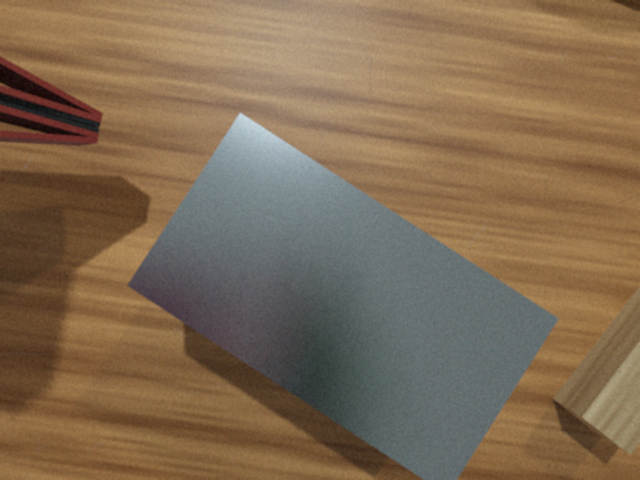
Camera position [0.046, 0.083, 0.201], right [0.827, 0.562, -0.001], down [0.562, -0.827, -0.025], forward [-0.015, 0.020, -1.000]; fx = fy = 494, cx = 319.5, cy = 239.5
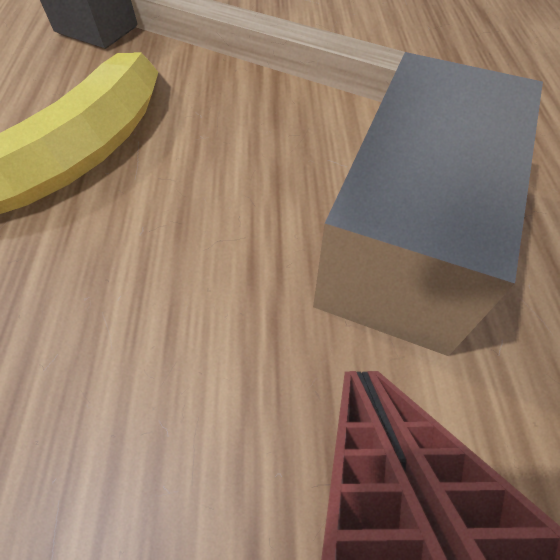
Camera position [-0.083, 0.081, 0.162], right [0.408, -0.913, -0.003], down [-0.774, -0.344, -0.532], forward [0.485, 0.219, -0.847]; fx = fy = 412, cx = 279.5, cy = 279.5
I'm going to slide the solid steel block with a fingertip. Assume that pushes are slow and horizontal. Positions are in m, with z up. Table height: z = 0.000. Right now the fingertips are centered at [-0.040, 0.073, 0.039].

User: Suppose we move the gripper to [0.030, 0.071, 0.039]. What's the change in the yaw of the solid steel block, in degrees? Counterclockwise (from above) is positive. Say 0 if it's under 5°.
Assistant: 0

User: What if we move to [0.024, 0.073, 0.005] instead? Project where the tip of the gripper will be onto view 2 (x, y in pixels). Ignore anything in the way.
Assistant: [393, 287]

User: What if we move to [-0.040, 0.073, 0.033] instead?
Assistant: [357, 402]
